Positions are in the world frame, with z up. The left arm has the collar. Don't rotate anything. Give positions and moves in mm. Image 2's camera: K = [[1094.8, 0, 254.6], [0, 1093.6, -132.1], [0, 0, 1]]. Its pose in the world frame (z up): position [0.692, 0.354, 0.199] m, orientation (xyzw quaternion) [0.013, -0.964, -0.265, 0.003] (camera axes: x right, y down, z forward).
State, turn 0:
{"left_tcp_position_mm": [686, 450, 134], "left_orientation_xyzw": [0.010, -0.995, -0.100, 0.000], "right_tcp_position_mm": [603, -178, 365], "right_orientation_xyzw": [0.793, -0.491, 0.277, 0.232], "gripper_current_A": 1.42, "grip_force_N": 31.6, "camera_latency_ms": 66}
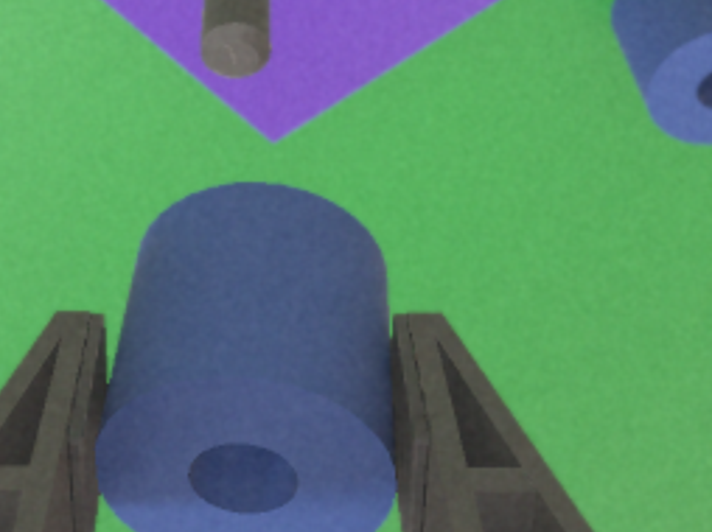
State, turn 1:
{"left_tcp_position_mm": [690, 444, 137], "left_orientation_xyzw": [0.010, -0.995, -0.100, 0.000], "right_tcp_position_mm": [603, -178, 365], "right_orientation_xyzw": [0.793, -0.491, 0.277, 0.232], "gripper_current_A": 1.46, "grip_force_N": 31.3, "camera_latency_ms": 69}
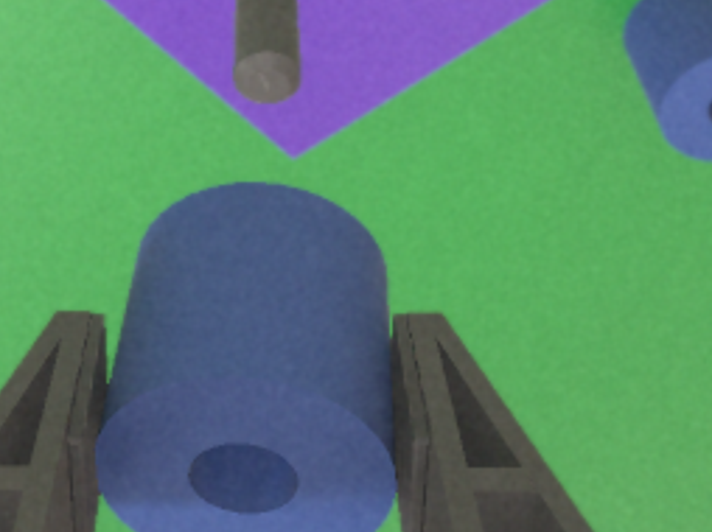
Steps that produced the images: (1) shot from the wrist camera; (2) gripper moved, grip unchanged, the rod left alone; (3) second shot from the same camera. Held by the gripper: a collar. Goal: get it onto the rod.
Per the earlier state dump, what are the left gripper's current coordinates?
[690, 444, 137]
